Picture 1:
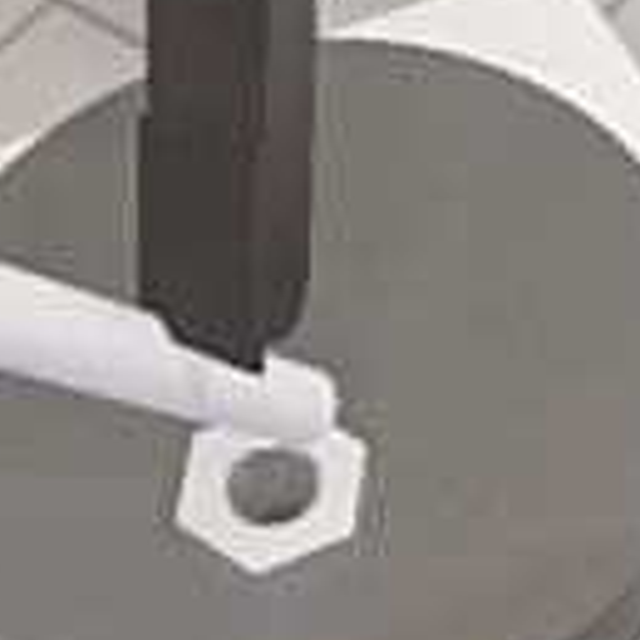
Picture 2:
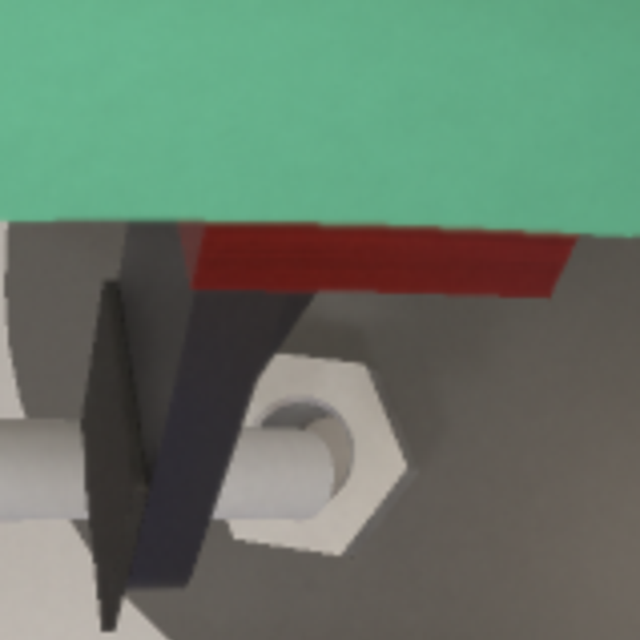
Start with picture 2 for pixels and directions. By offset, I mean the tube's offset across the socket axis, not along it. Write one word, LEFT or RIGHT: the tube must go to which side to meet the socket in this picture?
LEFT
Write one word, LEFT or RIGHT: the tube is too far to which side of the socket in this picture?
RIGHT
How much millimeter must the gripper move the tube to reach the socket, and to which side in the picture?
3 mm to the left
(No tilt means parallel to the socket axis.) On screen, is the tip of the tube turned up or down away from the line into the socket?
up
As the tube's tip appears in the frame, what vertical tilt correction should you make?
Tip tilted down
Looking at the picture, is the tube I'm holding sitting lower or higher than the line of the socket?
lower
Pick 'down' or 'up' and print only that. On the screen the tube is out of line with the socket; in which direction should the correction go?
up
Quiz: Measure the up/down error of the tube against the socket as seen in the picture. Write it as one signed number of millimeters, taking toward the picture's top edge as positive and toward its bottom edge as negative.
-2 mm
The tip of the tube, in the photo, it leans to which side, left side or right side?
right
